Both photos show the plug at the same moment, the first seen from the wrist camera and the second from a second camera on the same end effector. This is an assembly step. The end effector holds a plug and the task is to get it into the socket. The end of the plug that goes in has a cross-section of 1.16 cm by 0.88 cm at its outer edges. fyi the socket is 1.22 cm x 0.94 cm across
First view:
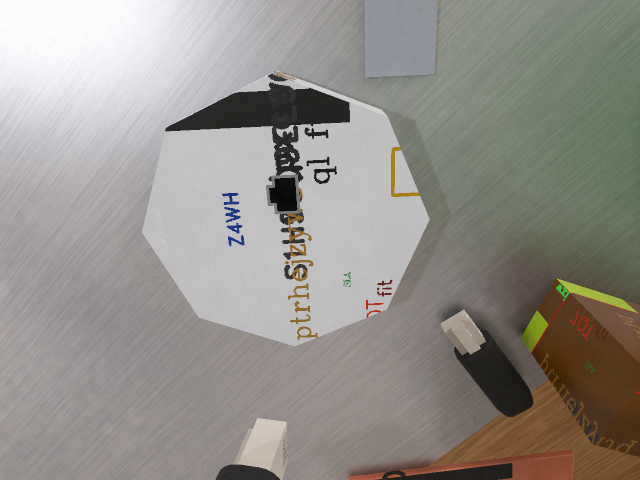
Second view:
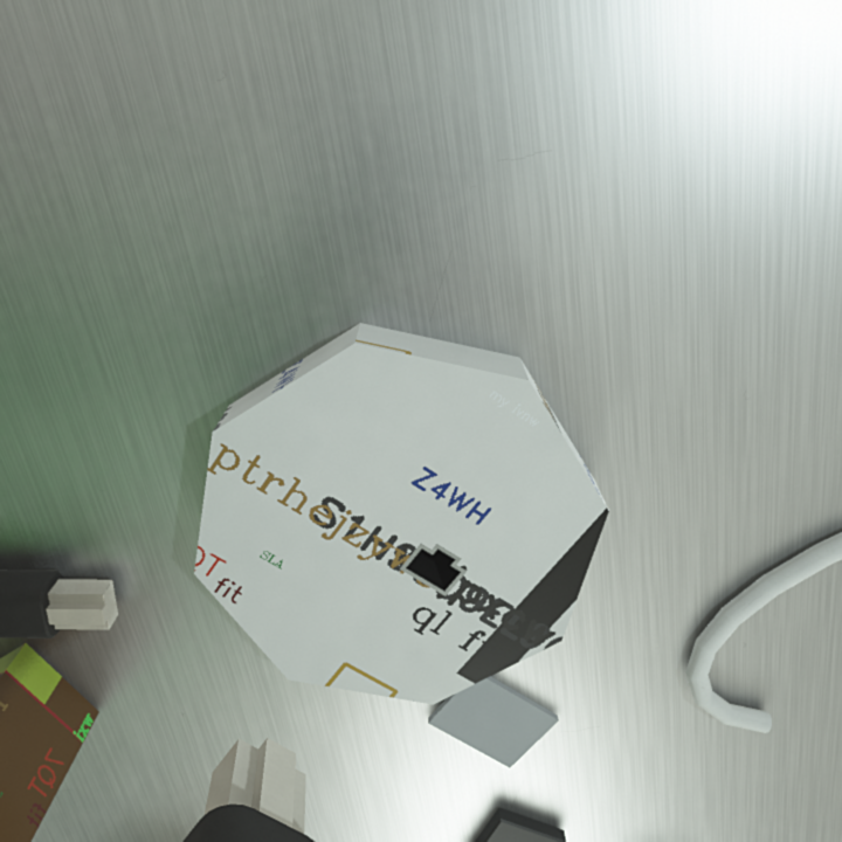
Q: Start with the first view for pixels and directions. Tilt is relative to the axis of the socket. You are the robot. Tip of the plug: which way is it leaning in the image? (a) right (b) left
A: a
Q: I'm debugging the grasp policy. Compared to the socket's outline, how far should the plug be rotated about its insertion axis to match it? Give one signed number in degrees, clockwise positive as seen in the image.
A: -3°
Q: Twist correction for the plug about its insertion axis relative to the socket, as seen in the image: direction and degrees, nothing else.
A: counterclockwise 3°
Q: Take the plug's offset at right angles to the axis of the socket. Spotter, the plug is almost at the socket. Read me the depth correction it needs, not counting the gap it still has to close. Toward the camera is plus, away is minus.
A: +31.8 mm
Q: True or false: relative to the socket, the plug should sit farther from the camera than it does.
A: False
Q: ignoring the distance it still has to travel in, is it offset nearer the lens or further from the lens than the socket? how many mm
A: further from the lens, 31.8 mm
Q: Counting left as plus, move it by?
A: 7.3 mm
